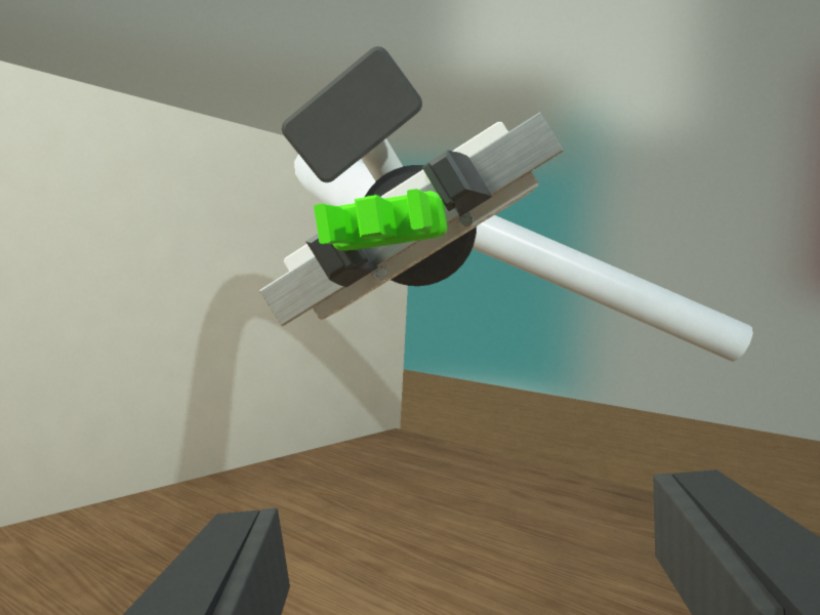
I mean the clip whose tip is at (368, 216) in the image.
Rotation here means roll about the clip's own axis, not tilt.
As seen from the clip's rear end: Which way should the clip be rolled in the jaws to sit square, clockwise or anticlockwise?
Clockwise
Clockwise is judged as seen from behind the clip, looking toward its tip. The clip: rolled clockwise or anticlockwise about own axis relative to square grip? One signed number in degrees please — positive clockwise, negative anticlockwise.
-23
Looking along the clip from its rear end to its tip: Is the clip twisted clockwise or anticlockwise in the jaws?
Anticlockwise
